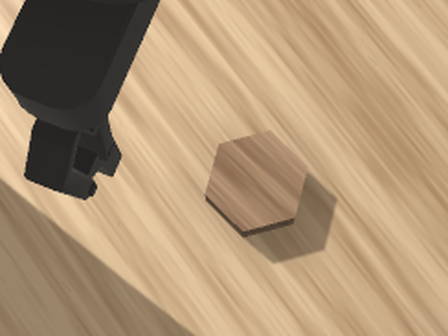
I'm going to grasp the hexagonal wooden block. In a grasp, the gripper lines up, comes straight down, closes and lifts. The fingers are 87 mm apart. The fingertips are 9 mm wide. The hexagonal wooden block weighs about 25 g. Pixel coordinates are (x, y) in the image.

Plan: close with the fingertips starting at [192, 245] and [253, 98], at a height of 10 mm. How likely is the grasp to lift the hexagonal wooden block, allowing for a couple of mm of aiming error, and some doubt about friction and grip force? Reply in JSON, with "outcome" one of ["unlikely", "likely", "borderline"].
{"outcome": "borderline"}
